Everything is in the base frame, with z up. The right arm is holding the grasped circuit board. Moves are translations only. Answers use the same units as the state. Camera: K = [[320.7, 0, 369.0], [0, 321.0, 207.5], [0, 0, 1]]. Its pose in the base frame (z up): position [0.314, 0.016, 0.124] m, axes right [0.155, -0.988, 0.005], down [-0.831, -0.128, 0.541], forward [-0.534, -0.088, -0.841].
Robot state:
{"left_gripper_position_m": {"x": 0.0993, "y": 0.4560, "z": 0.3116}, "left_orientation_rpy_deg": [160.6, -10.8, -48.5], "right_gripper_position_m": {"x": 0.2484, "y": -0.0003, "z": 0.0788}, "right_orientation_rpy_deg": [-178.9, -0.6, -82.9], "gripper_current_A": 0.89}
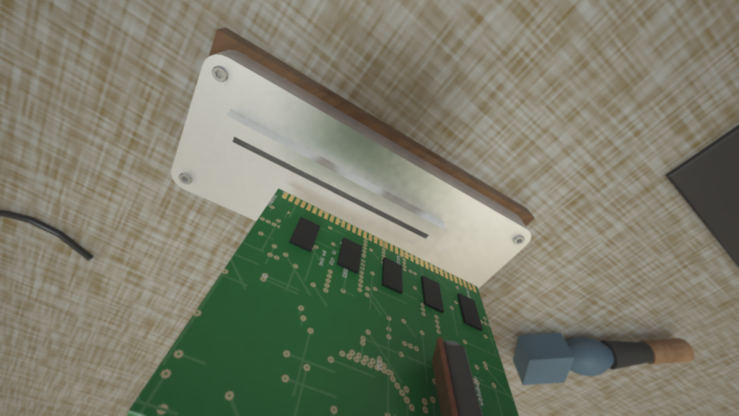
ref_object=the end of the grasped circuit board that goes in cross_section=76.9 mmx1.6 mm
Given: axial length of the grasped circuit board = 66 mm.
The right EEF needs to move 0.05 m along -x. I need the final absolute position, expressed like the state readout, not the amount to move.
{"x": 0.1984, "y": -0.0003, "z": 0.0788}
